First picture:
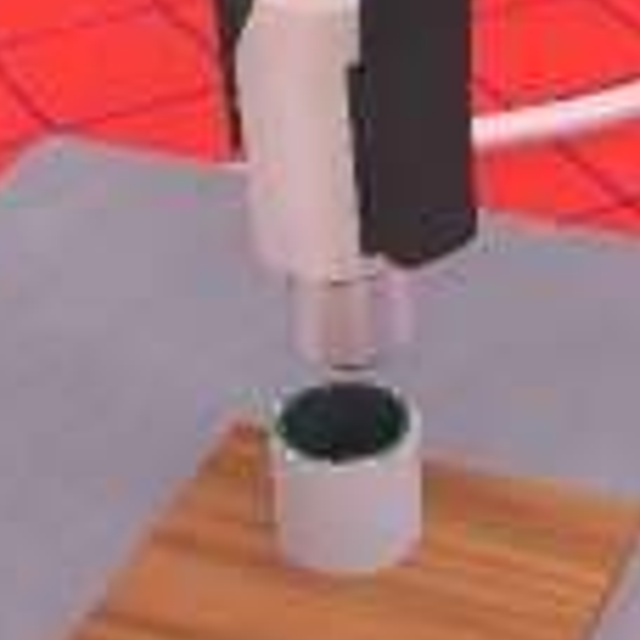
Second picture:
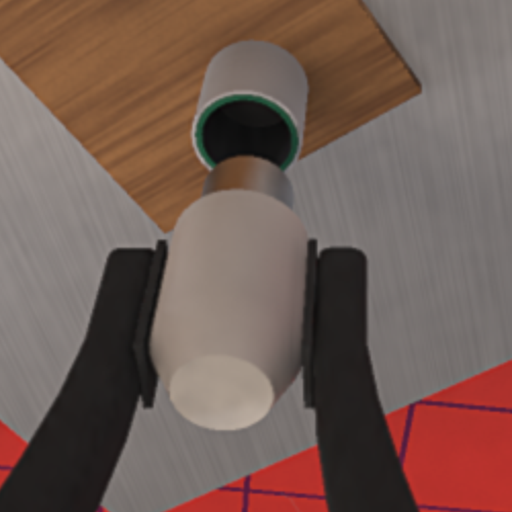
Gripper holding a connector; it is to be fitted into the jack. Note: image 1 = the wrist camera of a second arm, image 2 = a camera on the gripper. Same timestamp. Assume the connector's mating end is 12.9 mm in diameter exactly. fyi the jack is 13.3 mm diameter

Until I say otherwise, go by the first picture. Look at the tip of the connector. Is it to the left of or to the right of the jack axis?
Right

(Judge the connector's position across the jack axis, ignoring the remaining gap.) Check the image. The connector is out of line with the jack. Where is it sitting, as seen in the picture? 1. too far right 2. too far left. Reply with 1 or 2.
1

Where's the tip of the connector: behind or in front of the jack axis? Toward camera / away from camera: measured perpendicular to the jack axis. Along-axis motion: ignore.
Behind

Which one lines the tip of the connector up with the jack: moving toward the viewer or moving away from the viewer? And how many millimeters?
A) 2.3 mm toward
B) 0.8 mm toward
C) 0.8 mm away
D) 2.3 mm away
A

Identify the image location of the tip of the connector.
[354, 345]

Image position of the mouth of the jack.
[343, 422]

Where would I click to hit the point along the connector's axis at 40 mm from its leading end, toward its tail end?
[322, 5]

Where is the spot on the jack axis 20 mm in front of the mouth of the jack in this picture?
[332, 267]

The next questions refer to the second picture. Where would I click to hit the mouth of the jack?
[246, 139]

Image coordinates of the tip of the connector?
[249, 187]

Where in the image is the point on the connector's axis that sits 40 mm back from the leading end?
[223, 381]

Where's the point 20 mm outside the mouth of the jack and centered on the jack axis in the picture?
[232, 220]

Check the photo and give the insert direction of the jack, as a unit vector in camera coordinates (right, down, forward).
[0.03, -0.63, 0.77]

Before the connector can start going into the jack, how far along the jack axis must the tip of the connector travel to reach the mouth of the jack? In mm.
8.4 mm

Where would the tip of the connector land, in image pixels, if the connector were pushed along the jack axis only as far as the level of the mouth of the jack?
[254, 154]

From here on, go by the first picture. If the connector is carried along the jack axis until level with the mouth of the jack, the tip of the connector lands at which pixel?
[358, 409]
